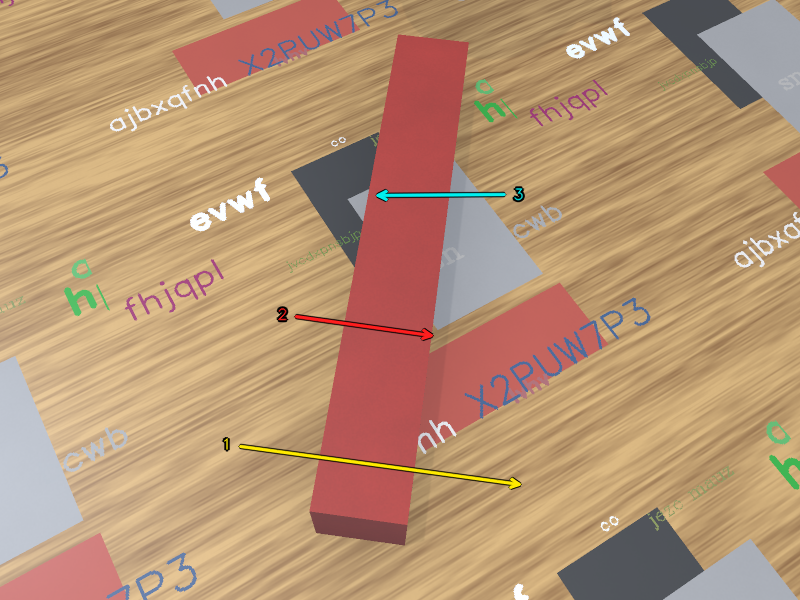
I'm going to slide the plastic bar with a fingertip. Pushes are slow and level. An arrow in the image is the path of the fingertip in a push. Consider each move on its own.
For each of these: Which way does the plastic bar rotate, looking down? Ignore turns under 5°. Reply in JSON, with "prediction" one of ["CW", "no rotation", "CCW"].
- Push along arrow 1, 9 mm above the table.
{"prediction": "CCW"}
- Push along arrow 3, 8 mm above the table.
{"prediction": "CCW"}
